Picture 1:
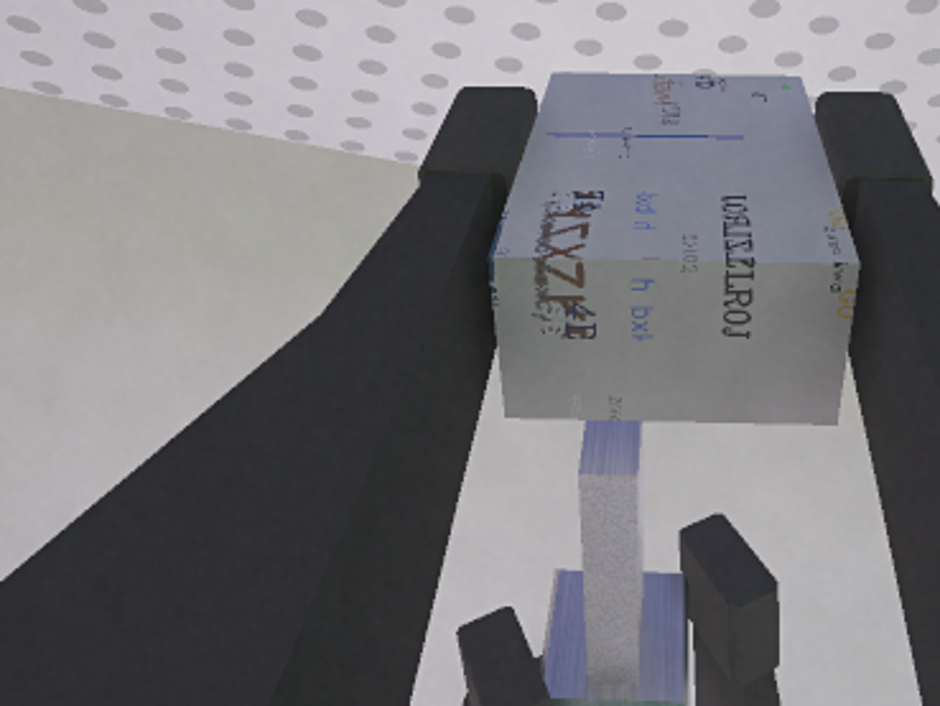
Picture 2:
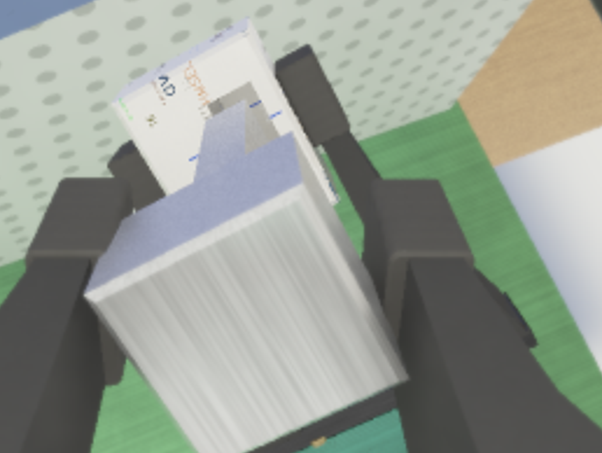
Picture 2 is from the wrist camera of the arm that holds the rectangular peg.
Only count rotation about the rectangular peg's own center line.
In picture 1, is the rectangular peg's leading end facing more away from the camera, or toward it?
Toward

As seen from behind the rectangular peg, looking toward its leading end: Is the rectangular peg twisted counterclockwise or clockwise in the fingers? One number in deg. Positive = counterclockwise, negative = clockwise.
29

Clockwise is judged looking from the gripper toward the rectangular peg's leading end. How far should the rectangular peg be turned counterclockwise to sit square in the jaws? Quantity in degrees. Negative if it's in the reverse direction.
-29

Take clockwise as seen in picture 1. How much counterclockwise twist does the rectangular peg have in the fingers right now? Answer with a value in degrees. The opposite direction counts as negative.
-29

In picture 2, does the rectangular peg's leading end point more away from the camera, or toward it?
Away
